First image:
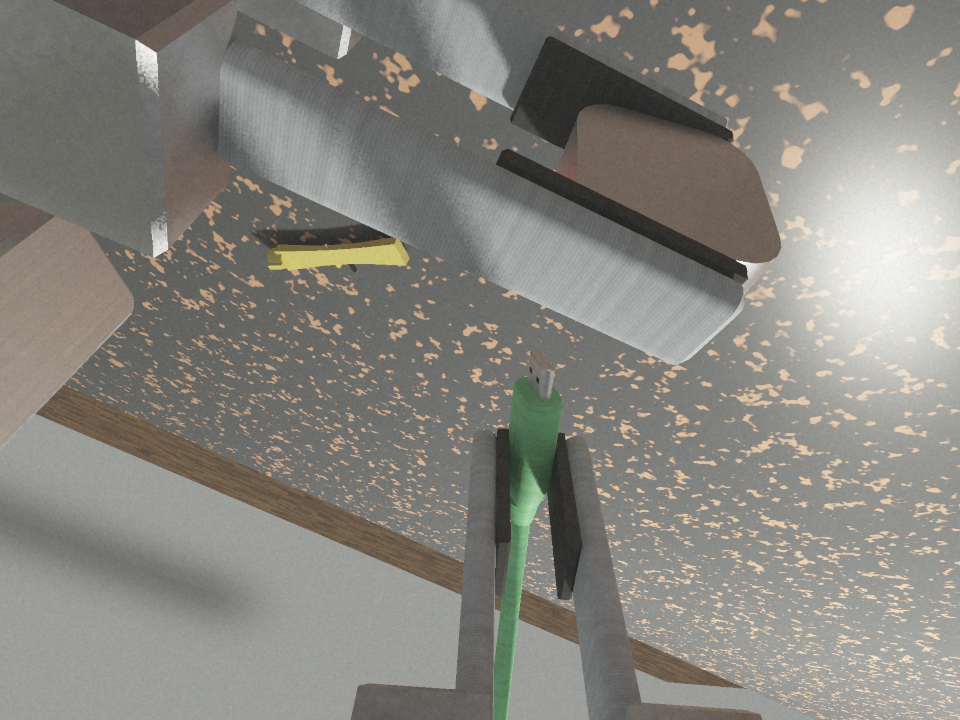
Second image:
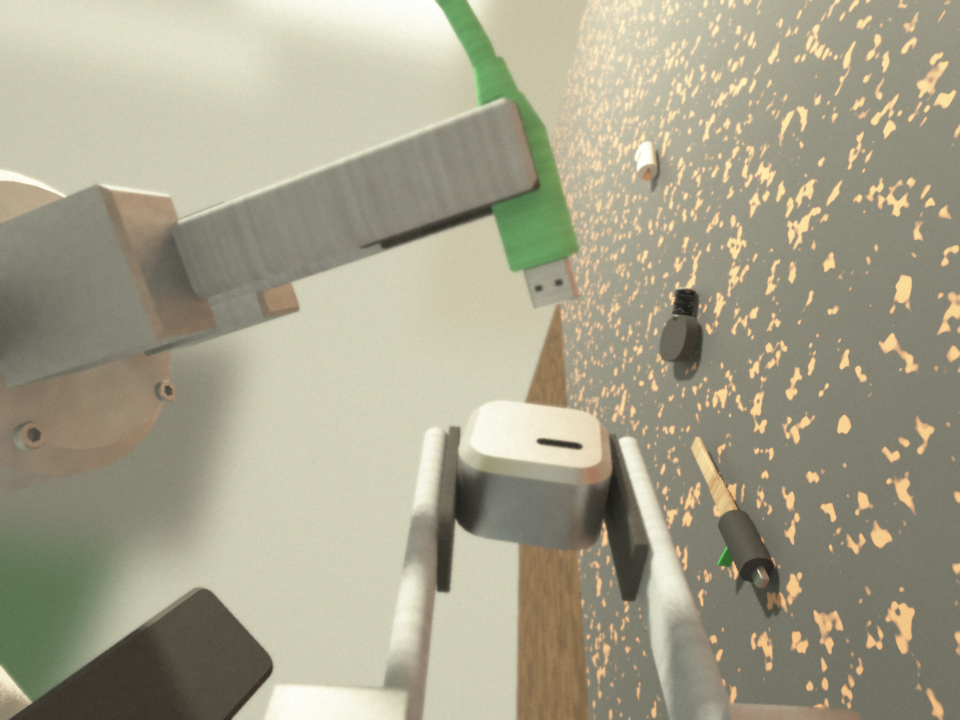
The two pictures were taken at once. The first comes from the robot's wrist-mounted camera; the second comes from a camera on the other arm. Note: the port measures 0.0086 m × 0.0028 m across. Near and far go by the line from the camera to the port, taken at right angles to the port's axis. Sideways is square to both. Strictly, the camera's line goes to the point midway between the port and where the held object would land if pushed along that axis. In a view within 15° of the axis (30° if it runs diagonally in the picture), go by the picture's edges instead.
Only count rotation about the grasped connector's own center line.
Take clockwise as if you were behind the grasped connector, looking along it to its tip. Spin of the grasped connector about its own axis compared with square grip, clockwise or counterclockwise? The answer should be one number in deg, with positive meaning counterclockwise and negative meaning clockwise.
-18

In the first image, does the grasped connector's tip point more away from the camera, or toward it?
toward
